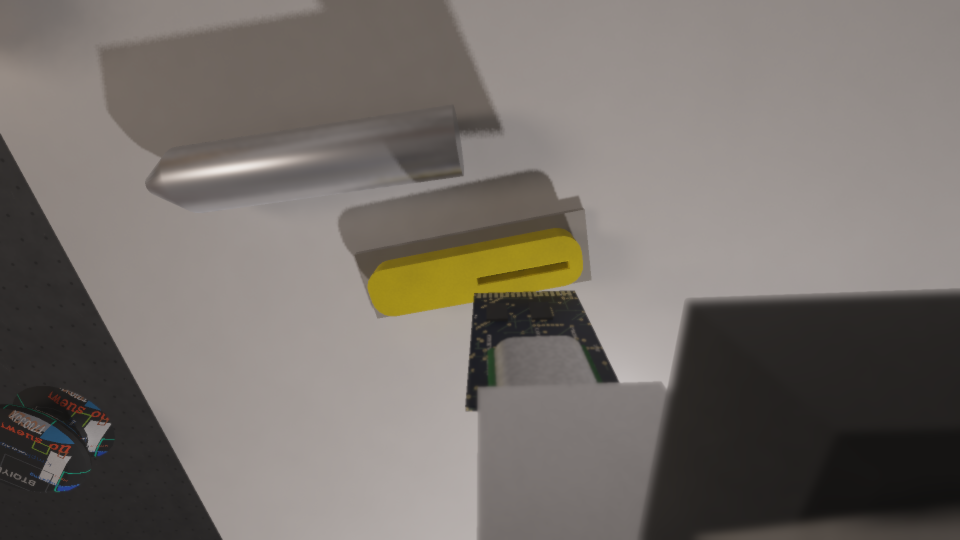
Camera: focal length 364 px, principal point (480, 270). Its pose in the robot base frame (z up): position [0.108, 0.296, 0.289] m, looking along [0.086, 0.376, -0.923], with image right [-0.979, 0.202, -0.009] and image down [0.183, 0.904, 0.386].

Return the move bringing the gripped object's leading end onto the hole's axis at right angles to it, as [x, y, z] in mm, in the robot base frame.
[-1.2, -0.1, 0.0]

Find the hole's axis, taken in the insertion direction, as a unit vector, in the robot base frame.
[0.00, 0.00, -1.00]

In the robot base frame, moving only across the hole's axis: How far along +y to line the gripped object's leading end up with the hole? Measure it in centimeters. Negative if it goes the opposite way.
-0.01

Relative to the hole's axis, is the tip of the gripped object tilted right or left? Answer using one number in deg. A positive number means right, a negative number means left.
1

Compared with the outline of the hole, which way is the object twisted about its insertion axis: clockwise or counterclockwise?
It's twisted clockwise.
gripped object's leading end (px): (524, 293)
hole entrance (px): (522, 273)
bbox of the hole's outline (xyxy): [476, 261, 569, 284]
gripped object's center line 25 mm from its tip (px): (531, 331)
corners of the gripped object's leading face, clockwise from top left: (473, 292), (574, 290), (574, 294), (474, 296)
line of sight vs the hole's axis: 24°
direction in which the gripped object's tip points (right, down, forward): [0.02, -0.40, 0.92]
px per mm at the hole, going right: 2.5
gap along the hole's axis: 1.79 cm
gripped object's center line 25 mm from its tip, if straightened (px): (532, 330)
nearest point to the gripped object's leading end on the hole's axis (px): (527, 292)
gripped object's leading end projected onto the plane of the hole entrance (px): (519, 273)
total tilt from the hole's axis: 1°
